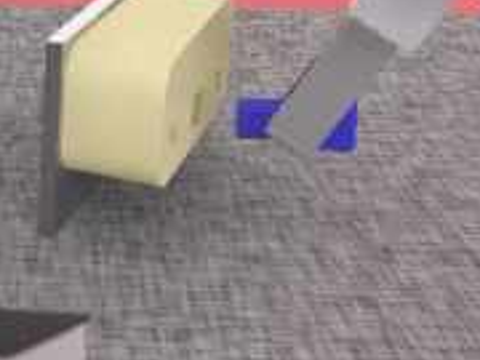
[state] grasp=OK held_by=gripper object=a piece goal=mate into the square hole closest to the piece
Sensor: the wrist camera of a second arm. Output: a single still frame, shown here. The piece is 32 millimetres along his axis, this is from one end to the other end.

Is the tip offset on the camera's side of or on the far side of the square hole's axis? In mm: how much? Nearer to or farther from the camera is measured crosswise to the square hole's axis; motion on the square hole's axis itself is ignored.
Unclear from this view: somewhere between 15.0 mm to the camera's side and 1.0 mm to the far side. I'd look again from closer, or from another side.
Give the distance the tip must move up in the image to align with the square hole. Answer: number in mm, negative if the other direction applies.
+0.9
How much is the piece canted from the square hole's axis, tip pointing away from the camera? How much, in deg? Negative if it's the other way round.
-6
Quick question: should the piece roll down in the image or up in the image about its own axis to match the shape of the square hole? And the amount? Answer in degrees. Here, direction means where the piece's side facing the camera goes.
Hard to tell from this view: probably between 26 deg up and 11 deg down. I'd look again from closer, or from another side.
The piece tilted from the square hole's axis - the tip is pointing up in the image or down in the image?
down
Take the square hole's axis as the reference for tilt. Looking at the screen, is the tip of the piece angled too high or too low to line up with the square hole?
Too low
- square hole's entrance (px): (197, 107)
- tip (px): (236, 117)
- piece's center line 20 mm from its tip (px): (310, 119)
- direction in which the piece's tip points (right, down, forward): [-0.96, -0.03, 0.27]
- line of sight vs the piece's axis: 86 deg
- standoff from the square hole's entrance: 12.1 mm
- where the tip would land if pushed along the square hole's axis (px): (194, 110)
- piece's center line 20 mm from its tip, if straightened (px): (308, 130)
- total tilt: 11 deg
